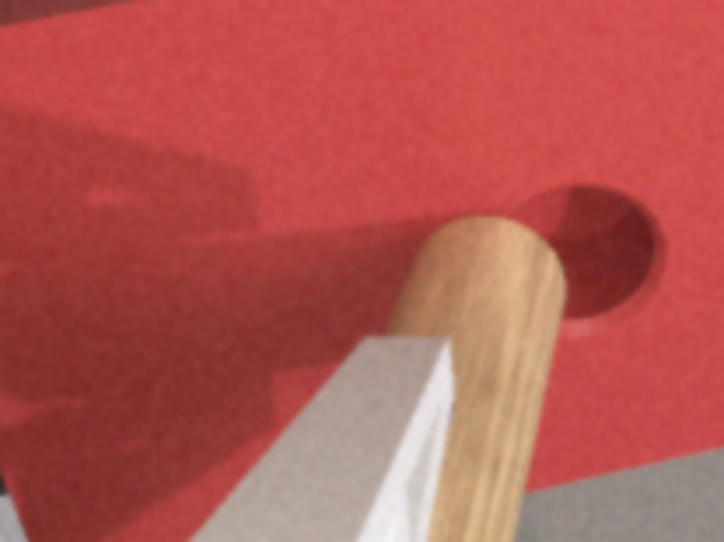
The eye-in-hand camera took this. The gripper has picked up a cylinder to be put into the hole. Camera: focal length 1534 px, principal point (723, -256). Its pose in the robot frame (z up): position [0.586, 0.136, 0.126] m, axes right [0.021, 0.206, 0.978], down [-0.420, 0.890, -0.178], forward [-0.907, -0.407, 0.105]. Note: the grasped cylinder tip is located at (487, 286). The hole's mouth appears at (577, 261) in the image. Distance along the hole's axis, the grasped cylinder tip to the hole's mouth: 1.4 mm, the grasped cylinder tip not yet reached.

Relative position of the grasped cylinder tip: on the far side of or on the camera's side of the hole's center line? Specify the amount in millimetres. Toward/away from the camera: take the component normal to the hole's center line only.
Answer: 0 mm

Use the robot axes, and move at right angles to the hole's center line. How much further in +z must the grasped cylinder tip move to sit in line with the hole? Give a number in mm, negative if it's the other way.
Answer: +8

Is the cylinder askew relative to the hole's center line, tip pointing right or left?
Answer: Right

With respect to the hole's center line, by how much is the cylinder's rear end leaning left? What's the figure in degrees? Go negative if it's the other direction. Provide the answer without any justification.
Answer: +10

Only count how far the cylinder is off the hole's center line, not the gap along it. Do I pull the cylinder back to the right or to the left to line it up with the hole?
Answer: right

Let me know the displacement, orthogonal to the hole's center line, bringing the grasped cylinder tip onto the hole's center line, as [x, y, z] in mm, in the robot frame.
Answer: [-0.3, 0.4, 7.8]

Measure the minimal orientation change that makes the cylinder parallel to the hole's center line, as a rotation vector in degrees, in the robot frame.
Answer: [7, -7, 5]

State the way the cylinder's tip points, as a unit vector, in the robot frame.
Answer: [-0.78, -0.60, 0.17]

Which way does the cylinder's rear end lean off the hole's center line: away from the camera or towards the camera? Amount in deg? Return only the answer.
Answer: Towards, 4°

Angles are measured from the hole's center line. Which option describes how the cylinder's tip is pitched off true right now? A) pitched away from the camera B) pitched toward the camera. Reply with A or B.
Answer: A
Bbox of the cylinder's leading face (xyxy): [409, 216, 564, 354]
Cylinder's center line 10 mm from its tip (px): (465, 360)
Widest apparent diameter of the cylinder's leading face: 156 px
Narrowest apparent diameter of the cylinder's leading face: 136 px
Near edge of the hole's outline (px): (574, 194)
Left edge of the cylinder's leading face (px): (409, 286)
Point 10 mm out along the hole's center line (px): (586, 338)
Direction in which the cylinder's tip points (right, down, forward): [0.02, -0.24, 0.97]
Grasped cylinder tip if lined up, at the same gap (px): (579, 271)
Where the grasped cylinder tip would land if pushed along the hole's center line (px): (486, 276)
